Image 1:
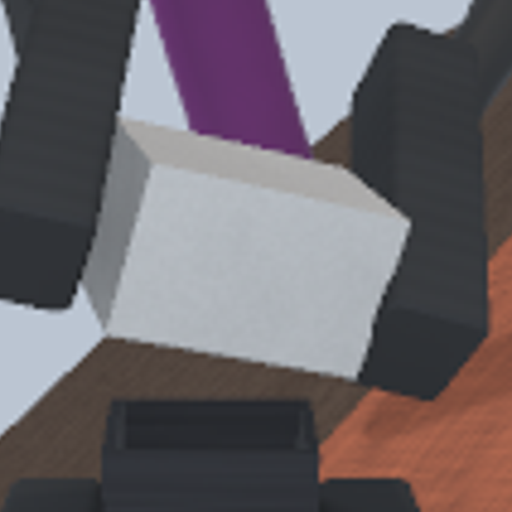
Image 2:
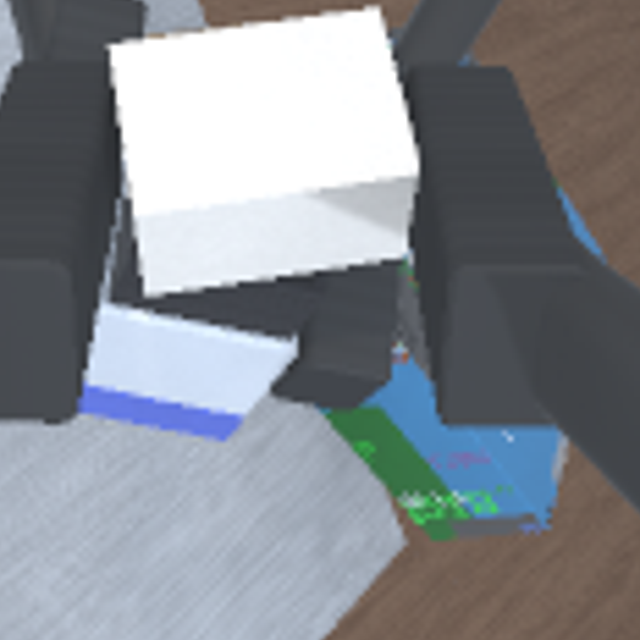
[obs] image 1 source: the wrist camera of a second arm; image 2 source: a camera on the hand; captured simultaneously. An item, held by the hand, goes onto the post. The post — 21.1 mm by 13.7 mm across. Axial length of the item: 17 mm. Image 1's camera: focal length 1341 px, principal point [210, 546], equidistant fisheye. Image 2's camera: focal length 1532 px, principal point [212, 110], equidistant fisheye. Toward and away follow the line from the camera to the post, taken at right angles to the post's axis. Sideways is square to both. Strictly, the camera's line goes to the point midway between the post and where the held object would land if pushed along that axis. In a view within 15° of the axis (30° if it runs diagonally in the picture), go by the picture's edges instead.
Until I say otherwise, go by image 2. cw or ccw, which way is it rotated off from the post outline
ccw
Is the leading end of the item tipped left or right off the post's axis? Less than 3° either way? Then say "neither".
right
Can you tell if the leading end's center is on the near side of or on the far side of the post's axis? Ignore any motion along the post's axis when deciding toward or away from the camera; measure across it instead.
near side
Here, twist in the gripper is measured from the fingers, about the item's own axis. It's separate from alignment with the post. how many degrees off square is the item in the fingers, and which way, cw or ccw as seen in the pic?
10° ccw
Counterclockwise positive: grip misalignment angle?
+10°
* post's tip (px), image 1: [210, 425]
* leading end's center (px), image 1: [210, 322]
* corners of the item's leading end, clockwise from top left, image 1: [72, 269], [298, 311], [355, 380], [104, 337]
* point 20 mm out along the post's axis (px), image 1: [210, 232]
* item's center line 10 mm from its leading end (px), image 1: [238, 229]
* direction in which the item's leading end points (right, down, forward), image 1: [-0.28, 0.85, 0.45]
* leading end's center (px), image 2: [260, 196]
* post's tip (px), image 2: [236, 217]
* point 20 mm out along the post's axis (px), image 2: [292, 125]
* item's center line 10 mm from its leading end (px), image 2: [261, 145]
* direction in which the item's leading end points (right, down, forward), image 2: [0.02, 0.53, 0.85]
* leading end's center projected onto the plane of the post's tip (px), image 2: [233, 239]
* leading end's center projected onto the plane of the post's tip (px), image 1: [210, 414]
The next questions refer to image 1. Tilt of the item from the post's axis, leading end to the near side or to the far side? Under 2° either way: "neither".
neither
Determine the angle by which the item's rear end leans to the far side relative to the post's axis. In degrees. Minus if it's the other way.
1
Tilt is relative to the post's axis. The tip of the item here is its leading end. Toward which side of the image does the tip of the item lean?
Left
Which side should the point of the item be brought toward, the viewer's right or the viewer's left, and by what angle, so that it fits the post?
The viewer's right, 16°
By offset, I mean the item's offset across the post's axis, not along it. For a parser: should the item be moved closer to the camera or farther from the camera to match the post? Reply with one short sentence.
It should be moved closer to the camera.
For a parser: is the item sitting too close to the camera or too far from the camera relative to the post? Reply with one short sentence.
It is too far from the camera.
